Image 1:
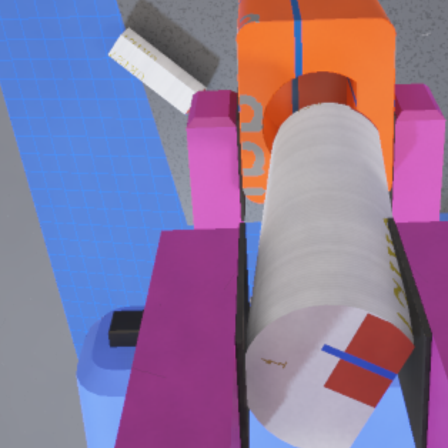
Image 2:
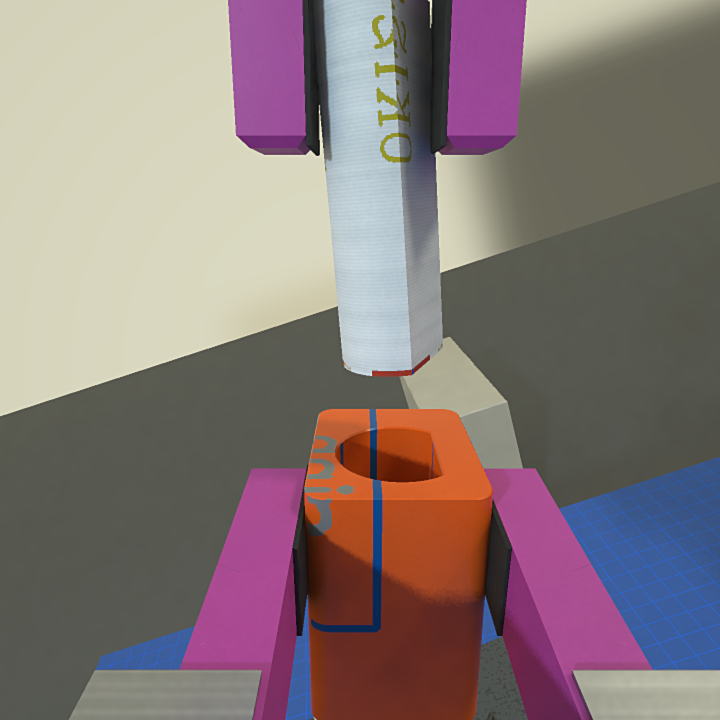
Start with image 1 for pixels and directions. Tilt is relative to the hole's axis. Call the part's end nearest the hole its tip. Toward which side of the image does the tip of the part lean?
Right
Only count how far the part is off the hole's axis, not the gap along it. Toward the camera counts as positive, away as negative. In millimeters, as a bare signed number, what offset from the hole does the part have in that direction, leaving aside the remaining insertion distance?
2
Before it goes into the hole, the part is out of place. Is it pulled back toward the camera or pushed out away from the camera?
Pulled back
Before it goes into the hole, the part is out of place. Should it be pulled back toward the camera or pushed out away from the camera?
Pushed out
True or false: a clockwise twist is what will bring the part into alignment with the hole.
False
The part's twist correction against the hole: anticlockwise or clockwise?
The twist correction is anticlockwise.
